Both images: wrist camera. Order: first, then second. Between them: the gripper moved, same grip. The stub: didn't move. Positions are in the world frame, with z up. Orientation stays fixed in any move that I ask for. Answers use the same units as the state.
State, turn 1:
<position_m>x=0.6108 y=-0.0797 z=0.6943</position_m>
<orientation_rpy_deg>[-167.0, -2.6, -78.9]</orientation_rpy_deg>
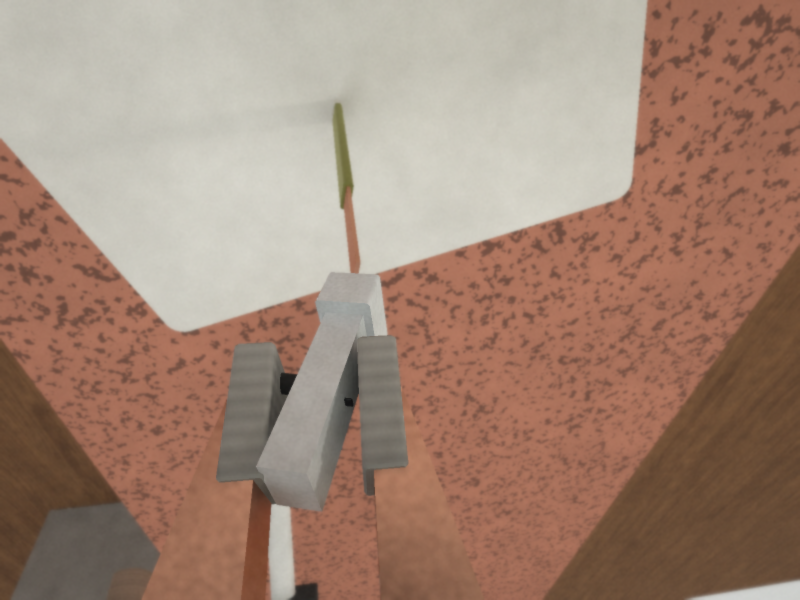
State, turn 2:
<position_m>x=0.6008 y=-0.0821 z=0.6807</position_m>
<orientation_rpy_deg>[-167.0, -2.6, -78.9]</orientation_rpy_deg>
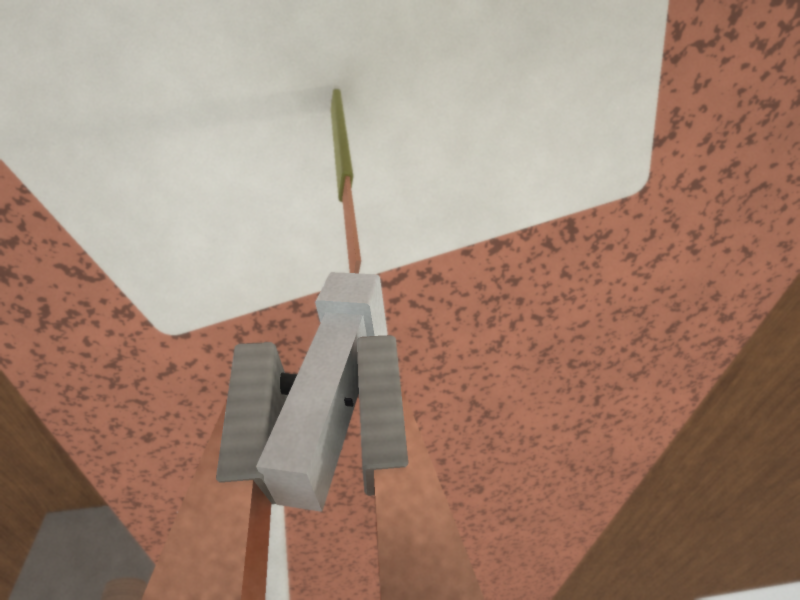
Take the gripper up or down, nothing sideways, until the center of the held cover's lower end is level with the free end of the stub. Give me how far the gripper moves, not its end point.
x=0.0000 y=0.0000 z=-0.0116
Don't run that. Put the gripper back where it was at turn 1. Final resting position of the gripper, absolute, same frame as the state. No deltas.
x=0.6108 y=-0.0797 z=0.6943
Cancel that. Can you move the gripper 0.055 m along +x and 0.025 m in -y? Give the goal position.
x=0.6558 y=-0.1071 z=0.6807
